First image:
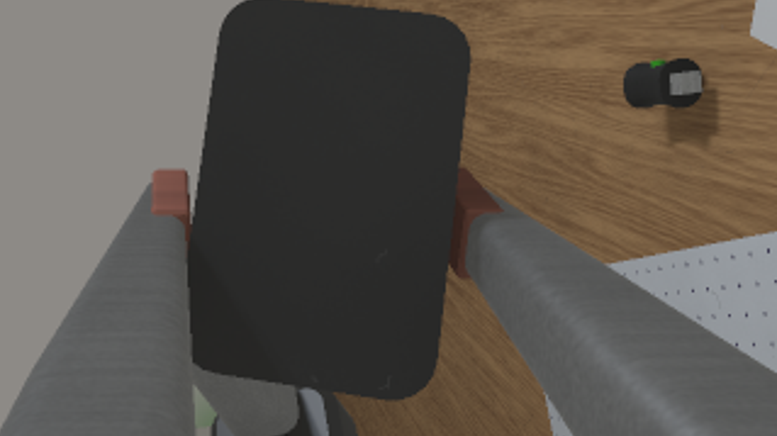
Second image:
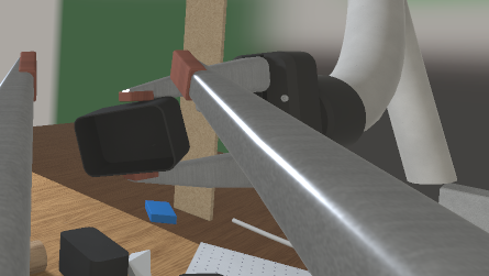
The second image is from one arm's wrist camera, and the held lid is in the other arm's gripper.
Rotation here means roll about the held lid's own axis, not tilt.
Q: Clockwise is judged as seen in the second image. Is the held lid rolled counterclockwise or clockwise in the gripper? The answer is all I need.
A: counterclockwise

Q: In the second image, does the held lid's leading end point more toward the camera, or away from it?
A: toward

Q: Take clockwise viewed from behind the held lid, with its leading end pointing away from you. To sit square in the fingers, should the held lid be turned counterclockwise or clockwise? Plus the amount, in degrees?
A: counterclockwise, 9 degrees
